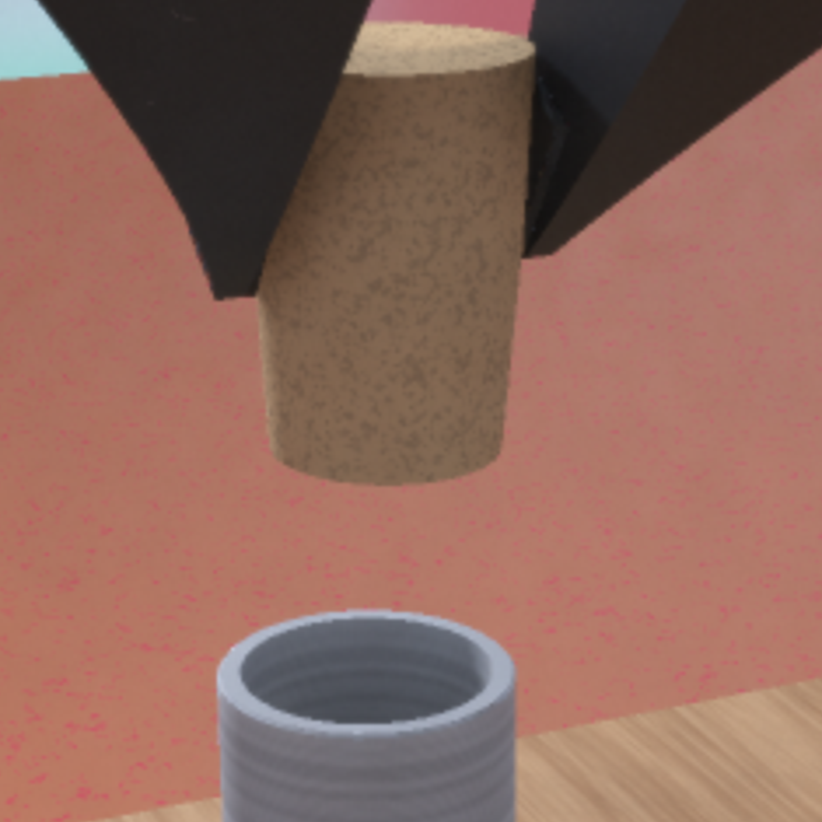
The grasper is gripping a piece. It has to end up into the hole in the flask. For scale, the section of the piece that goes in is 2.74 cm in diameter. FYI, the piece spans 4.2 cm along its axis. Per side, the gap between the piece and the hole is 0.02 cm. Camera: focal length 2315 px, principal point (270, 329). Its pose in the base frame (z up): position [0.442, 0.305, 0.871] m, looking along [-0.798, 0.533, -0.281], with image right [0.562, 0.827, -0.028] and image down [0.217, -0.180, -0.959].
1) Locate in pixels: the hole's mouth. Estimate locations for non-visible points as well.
(366, 668)
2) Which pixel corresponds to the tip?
(385, 444)
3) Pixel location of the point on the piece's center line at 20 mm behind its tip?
(386, 259)
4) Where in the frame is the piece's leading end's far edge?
(384, 406)
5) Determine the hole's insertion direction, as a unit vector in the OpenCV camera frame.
[0.03, 0.96, 0.28]
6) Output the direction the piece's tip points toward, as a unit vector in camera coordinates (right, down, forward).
[0.01, 0.96, 0.29]
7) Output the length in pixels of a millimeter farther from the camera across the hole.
3.8
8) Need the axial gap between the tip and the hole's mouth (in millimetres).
27.7
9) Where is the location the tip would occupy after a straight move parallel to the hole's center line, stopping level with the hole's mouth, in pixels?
(388, 687)
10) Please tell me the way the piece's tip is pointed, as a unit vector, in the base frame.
[-0.02, -0.01, -1.00]
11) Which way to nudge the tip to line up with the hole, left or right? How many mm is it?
2.4 mm left
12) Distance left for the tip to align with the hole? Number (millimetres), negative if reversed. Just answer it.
2.4
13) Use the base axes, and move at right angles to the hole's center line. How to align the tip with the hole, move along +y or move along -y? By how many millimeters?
1.0 mm +y
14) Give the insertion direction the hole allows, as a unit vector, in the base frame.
[0.00, 0.00, -1.00]
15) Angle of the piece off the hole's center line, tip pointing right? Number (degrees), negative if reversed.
-1
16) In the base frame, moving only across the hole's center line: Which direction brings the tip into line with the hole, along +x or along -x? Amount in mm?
5.5 mm -x
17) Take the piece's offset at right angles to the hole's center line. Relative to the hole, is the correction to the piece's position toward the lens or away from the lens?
Away from the lens
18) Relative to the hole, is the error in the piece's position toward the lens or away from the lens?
Toward the lens
